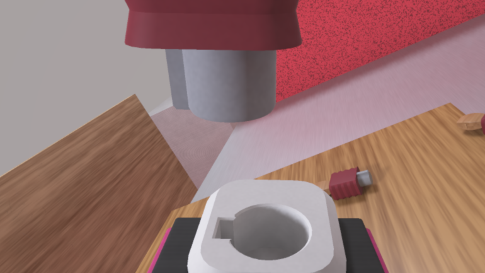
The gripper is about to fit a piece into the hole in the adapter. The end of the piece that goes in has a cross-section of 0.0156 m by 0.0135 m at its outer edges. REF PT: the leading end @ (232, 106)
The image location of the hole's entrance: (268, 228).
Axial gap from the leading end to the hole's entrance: 23.9 mm
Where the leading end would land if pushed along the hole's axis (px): (239, 225)
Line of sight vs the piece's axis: 70 degrees
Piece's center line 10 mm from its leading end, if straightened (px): (229, 40)
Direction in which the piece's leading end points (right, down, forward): [-0.01, 0.87, 0.49]
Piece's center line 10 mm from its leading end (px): (229, 40)
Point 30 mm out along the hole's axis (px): (269, 69)

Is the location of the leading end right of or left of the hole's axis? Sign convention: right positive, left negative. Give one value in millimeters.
-5.7

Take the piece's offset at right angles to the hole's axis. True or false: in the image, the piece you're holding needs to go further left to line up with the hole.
False

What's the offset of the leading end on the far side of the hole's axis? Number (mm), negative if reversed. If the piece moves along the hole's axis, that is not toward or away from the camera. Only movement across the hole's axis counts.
1.2

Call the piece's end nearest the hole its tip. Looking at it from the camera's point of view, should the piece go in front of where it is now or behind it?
front
